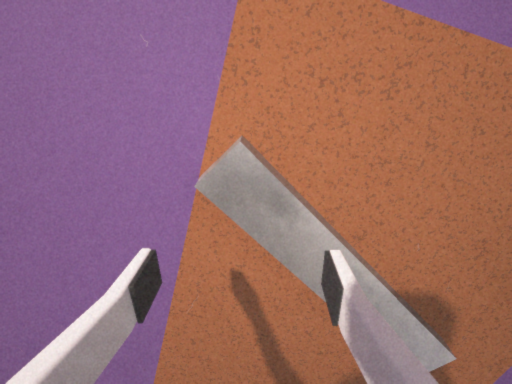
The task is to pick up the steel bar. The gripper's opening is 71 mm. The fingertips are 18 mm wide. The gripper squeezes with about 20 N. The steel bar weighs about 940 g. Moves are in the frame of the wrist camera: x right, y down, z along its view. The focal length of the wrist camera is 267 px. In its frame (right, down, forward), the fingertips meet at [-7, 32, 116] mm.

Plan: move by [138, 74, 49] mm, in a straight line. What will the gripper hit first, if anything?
Nothing
